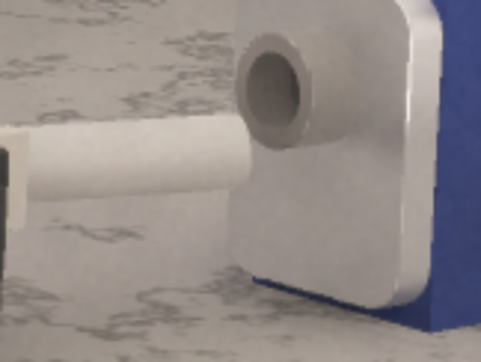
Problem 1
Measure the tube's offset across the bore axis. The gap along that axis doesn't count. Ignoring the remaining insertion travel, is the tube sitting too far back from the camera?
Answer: Yes.

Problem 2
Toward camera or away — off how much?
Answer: 2.7 mm away from the camera.

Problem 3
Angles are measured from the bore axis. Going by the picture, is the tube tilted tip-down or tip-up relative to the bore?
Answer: tip-down

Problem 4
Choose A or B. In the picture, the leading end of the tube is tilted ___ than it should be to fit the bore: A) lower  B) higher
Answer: A

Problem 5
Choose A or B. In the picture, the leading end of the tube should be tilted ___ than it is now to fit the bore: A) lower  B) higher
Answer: B

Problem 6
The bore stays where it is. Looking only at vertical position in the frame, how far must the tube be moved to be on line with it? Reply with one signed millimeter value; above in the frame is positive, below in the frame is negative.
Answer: +10.6 mm

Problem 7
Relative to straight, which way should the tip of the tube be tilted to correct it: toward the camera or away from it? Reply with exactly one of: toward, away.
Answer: away

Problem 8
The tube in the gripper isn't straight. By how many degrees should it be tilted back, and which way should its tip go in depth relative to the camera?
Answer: 21°, tip away from the camera

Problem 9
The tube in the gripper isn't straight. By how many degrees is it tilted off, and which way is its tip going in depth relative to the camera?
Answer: 21°, tip toward the camera
